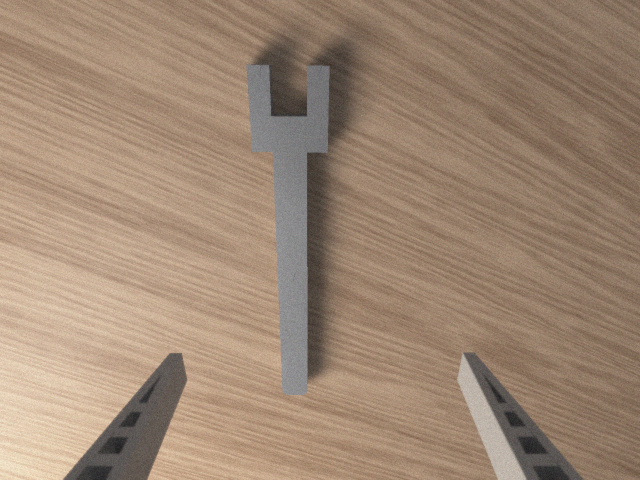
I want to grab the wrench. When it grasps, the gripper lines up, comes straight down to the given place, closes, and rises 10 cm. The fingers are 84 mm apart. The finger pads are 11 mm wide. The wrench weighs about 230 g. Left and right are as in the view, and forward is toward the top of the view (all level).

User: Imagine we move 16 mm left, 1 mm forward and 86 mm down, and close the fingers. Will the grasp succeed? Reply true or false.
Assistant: true

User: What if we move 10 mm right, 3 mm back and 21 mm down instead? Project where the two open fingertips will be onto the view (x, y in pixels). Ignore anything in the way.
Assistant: (232, 330) and (467, 329)

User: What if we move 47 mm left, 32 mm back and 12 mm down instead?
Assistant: (80, 406) and (307, 406)
